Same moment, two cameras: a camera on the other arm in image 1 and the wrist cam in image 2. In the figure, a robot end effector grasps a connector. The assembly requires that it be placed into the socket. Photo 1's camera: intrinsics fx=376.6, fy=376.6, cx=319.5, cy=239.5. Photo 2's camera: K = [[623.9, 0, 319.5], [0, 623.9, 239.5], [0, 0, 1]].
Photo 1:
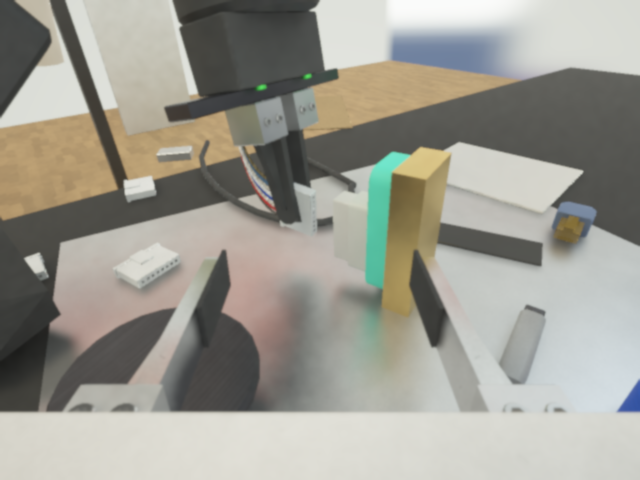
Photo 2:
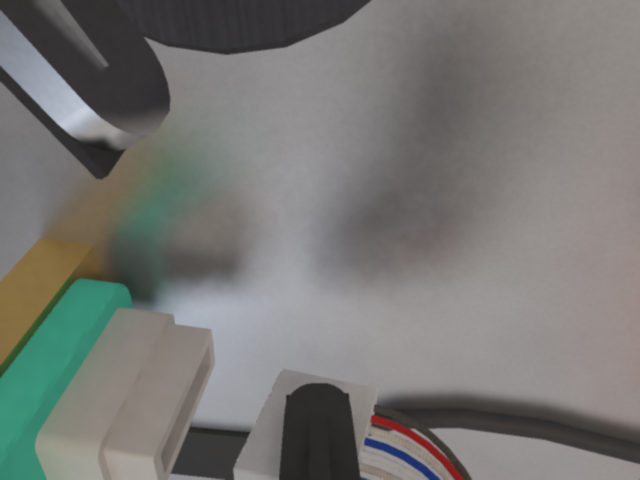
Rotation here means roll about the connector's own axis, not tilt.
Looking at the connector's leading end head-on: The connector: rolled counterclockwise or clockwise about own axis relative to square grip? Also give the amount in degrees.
9° counterclockwise
